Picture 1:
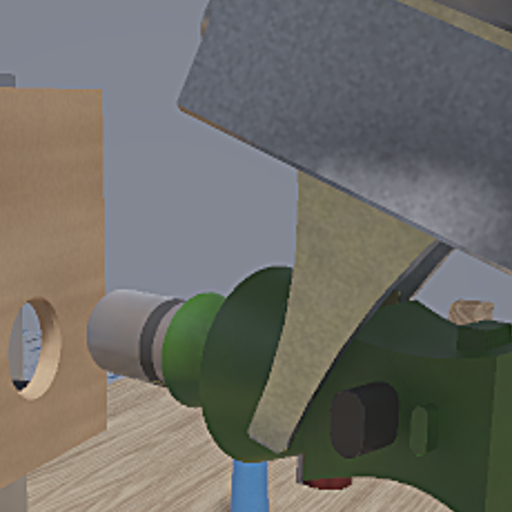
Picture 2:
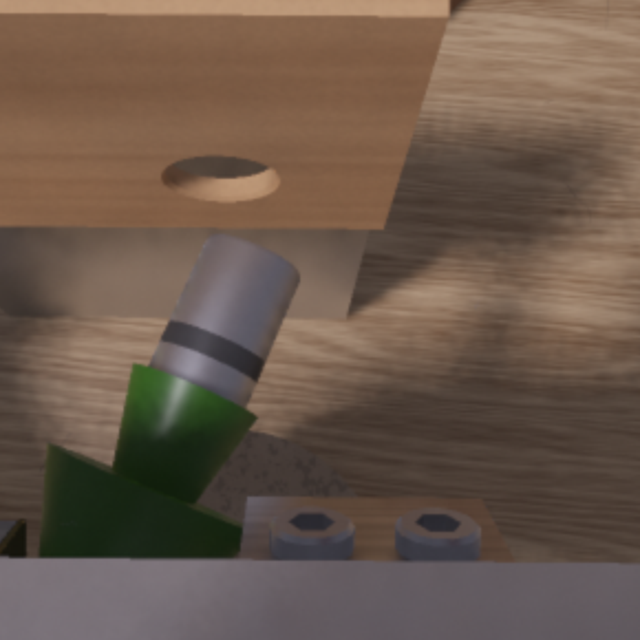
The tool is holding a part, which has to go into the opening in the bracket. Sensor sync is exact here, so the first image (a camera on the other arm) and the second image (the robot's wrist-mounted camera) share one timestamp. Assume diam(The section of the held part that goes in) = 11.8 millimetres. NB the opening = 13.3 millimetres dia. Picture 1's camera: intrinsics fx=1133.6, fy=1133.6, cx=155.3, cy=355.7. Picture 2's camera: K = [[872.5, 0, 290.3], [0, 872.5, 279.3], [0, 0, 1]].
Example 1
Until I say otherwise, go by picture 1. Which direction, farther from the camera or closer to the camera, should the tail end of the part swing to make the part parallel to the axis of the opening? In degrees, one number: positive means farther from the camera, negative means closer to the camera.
+21.2
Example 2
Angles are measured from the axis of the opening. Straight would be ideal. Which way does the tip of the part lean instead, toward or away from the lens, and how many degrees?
Away from the lens, 21.2°
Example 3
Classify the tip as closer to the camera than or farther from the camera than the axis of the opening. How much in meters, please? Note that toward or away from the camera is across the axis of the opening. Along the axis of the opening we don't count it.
farther, 0.0037 m
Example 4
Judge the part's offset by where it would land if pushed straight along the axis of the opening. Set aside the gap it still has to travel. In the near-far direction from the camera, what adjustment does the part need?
Move it nearer the camera.
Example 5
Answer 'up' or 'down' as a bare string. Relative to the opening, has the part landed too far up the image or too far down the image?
up
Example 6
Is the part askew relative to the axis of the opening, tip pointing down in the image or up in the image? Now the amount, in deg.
up, 5.7 deg
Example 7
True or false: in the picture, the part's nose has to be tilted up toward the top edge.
False
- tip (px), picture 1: [117, 330]
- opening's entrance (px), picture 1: [35, 348]
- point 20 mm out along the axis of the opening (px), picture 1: [166, 360]
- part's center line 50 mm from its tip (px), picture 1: [424, 401]
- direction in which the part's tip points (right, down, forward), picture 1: [-0.69, -0.17, 0.71]
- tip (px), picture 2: [254, 257]
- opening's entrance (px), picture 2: [220, 180]
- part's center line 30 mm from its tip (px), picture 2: [145, 505]
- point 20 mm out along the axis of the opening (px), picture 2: [215, 341]
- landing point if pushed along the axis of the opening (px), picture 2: [256, 172]
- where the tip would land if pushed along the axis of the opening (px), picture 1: [51, 324]
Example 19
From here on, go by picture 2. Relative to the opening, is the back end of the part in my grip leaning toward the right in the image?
No
